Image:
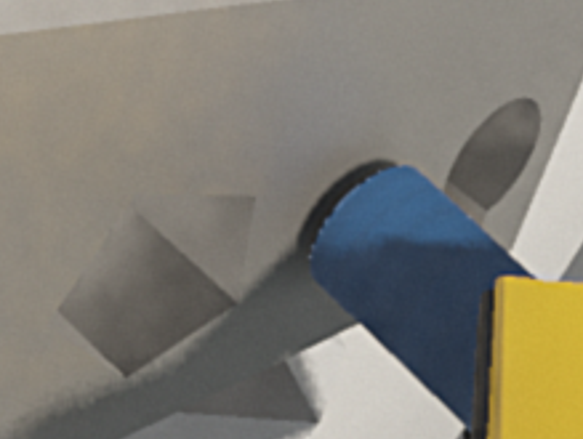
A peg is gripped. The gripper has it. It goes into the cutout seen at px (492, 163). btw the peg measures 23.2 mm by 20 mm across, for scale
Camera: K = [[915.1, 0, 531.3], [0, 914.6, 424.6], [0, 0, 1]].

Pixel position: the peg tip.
[366, 225]
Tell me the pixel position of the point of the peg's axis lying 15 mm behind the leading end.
[445, 300]
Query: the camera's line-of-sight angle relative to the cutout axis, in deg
65
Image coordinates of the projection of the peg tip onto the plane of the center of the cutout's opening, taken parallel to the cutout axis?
[352, 213]
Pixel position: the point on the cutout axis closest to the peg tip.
[505, 172]
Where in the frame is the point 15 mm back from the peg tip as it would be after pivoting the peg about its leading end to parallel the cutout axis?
[447, 293]
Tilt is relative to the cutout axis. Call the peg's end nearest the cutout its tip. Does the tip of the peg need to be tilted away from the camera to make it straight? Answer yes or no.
yes
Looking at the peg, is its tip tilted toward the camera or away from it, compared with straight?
toward
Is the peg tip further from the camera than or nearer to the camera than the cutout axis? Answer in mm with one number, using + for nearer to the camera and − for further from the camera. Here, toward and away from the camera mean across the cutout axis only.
24.5
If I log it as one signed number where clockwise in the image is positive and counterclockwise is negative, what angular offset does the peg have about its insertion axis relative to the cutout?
-20°
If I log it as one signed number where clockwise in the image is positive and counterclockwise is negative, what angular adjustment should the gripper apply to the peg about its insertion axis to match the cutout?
20°
